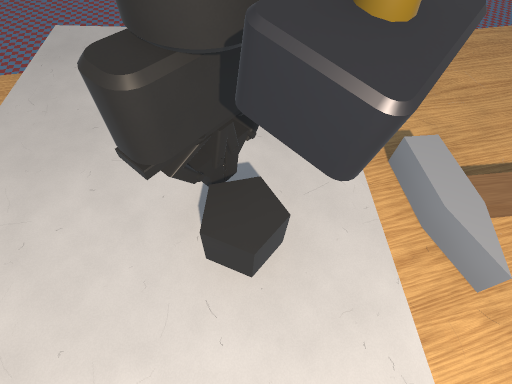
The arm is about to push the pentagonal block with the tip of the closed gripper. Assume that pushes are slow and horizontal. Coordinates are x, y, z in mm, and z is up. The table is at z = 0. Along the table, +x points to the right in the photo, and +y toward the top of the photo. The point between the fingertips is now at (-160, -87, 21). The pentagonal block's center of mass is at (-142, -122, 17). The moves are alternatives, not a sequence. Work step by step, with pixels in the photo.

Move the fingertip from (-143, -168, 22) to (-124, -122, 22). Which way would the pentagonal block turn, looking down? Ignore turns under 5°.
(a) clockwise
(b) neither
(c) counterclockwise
Center of mass: (242, 225)
Path: (238, 307) to (273, 223)
Looking along the push, its line passes 17 mm right of the center of mass.
Pushing on the right turns it counterclockwise.
Answer: c

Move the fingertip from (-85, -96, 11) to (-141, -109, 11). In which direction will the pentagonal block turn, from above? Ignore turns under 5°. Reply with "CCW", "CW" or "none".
Center of mass: (242, 225)
Path: (330, 197) to (244, 212)
Looking along the push, its line passes 13 mm right of the center of mass.
Pushing on the right turns it counterclockwise.
Answer: CCW

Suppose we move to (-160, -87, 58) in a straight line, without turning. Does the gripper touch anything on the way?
Path of the gripper's tip: (216, 174) to (212, 131)
Height above the table: 21 mm to 58 mm
Nothing is in the way.
Answer: No
